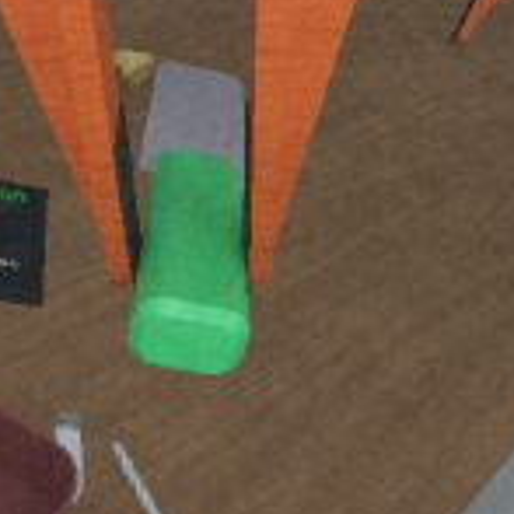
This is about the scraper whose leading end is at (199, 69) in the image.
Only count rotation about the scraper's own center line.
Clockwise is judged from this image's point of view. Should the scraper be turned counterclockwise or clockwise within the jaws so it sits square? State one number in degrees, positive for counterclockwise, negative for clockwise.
15.2
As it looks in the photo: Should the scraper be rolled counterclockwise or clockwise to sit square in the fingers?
Counterclockwise
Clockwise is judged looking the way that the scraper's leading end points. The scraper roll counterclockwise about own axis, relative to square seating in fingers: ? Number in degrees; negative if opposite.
-15.2
